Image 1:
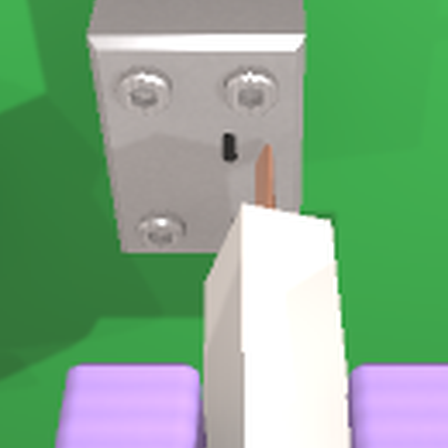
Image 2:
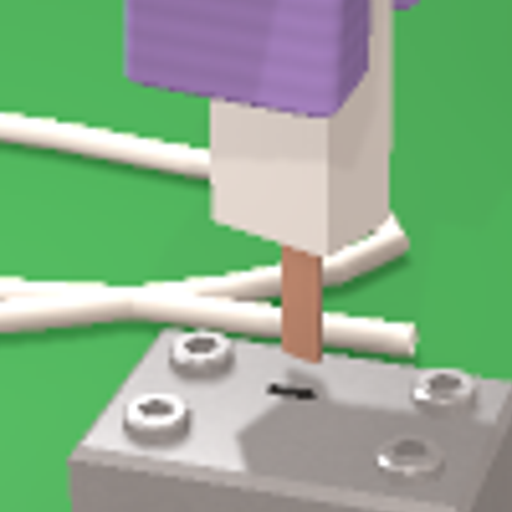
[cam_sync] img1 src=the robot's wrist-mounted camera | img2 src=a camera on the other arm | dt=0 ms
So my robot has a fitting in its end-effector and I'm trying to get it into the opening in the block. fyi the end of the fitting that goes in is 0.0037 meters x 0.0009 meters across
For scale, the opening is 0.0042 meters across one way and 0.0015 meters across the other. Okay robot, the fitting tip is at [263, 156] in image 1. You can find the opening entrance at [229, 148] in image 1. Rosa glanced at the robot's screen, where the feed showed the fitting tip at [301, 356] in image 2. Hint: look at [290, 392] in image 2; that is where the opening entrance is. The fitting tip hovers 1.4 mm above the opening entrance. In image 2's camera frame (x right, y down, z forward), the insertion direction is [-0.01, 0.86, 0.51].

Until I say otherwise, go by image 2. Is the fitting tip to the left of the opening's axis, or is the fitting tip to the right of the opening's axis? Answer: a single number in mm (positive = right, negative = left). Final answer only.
1

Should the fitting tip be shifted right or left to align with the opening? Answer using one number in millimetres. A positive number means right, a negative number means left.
-1

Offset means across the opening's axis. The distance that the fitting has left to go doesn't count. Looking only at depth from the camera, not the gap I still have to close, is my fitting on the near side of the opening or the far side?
It's on the far side.

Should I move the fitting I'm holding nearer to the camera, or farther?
I should move it nearer.

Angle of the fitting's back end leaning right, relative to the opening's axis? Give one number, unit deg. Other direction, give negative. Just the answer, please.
0

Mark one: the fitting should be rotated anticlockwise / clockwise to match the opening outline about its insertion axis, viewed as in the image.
anticlockwise
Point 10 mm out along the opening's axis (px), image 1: [225, 223]
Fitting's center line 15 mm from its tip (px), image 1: [267, 277]
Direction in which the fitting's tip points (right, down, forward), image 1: [-0.03, -0.64, 0.77]
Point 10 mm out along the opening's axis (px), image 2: [288, 283]
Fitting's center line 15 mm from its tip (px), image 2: [300, 187]
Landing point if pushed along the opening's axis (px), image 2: [302, 370]
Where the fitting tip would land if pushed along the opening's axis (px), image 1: [263, 146]
